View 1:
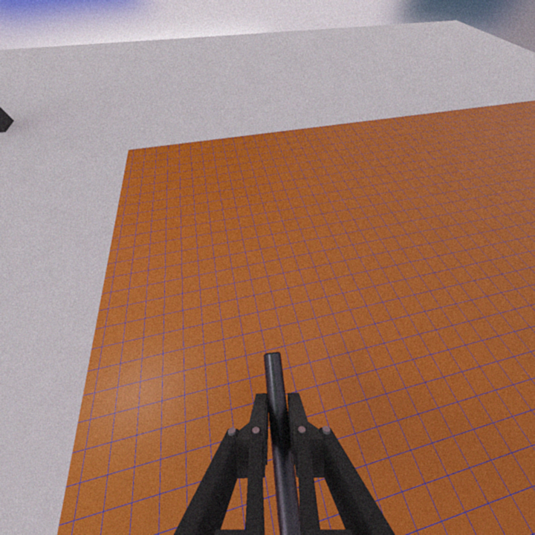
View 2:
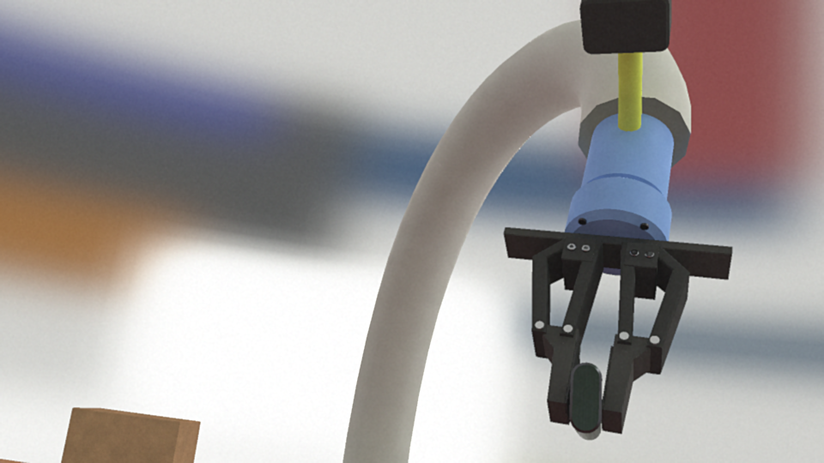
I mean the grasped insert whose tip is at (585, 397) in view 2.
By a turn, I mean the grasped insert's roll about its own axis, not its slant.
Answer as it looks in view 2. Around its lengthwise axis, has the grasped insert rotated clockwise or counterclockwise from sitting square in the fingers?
Counterclockwise
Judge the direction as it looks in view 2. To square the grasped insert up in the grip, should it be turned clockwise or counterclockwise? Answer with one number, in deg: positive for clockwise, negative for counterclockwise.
5
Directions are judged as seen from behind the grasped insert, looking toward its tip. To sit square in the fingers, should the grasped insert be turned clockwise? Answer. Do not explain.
No
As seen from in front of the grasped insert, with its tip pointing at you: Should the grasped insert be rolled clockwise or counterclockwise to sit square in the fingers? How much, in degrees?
Clockwise, 5 degrees
